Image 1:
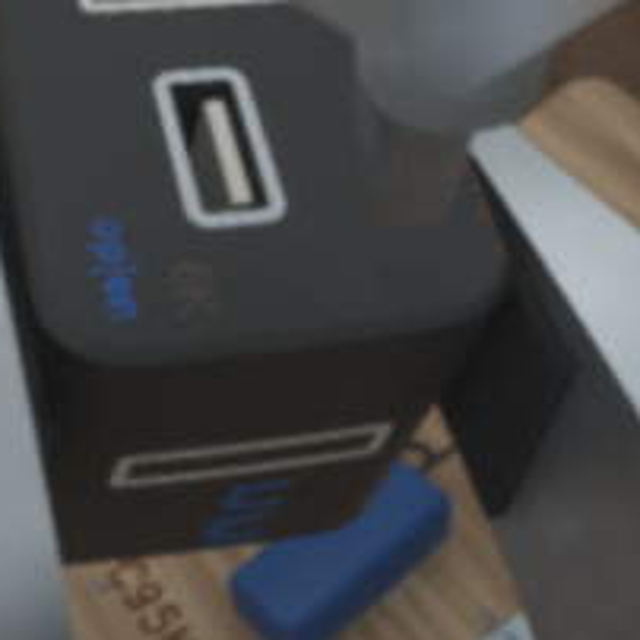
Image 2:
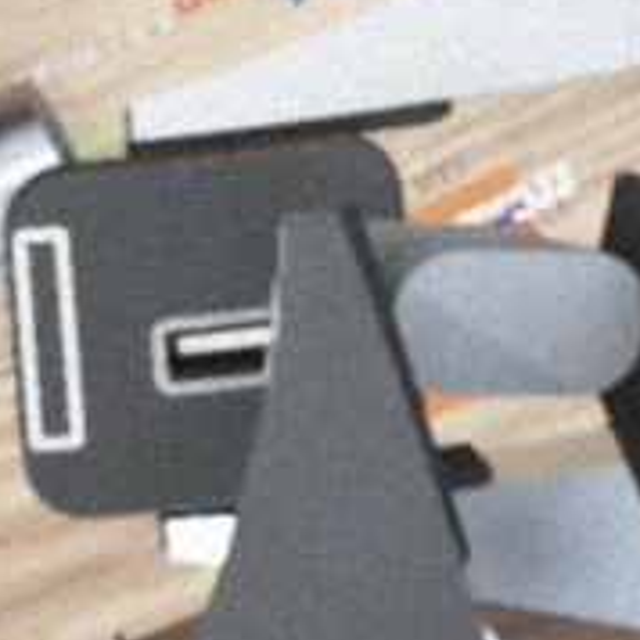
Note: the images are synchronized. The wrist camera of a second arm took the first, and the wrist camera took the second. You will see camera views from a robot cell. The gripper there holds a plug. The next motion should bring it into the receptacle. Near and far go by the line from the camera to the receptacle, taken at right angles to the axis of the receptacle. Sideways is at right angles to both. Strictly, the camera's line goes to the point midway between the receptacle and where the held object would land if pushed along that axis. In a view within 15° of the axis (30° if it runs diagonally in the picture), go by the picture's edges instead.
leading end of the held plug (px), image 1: [395, 149]
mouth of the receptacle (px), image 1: [217, 144]
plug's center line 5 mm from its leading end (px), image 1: [411, 97]
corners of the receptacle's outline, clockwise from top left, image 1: [166, 83], [231, 78], [271, 209], [202, 215]
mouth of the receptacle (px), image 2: [234, 349]
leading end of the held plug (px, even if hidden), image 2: [383, 268]
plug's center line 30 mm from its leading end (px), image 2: [486, 311]
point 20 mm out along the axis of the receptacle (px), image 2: [268, 366]
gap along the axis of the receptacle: 12 mm
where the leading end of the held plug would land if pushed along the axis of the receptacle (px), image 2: [354, 266]
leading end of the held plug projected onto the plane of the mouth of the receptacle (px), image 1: [344, 265]

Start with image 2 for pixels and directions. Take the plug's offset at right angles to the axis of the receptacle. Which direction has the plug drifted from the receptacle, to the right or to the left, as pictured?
It has drifted to the right.

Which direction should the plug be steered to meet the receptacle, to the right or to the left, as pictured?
It should be steered to the left.

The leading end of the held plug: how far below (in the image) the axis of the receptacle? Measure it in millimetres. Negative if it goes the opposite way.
-7

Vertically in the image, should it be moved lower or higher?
Lower

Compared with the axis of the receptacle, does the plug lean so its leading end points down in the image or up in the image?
up

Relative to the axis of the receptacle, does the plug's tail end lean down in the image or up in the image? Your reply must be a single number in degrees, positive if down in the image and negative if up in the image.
5

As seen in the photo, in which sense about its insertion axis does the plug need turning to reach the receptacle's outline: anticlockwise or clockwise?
anticlockwise

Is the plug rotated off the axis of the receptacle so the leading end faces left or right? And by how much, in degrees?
left, 1 degree

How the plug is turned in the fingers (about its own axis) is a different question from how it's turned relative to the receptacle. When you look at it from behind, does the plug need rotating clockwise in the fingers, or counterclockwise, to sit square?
counterclockwise

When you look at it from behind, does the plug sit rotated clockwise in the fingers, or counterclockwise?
clockwise
